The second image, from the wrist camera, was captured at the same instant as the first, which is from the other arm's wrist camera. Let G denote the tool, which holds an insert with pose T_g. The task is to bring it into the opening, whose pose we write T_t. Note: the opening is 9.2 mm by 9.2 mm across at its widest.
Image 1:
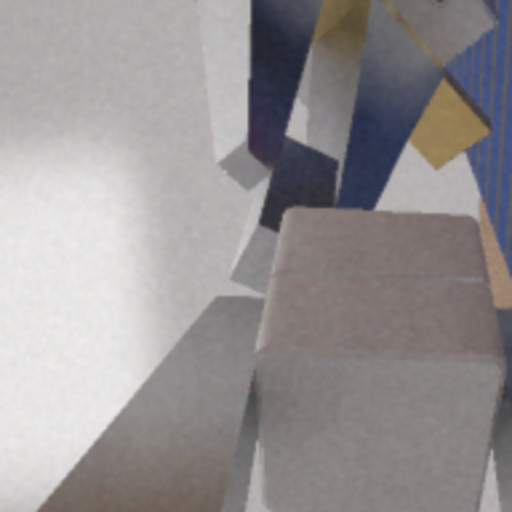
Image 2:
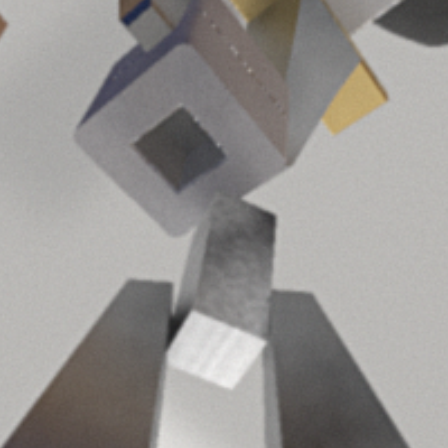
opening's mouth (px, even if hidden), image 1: (376, 291)
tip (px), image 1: (276, 267)
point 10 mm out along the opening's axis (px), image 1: (377, 245)
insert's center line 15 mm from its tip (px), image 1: (290, 205)
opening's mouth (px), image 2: (179, 151)
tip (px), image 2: (233, 225)
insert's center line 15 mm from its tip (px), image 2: (222, 294)
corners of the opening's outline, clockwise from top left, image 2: (131, 144), (181, 106), (226, 157), (177, 191)
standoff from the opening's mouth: 4 mm
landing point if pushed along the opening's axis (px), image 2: (236, 210)
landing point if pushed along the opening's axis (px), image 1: (273, 285)
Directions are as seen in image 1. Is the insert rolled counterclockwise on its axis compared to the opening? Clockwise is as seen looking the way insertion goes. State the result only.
yes
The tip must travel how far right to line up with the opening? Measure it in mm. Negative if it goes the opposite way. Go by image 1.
12
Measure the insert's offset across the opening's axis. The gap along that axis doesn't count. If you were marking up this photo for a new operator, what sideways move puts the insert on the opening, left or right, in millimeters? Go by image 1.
Right, 12 mm
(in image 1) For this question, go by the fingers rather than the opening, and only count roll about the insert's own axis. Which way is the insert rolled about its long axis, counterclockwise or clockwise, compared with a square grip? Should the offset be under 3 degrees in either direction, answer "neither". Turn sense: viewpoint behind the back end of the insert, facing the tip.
clockwise
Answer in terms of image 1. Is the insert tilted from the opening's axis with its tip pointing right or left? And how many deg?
1 degree left
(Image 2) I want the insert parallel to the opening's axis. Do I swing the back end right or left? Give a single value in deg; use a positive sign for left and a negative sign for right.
0
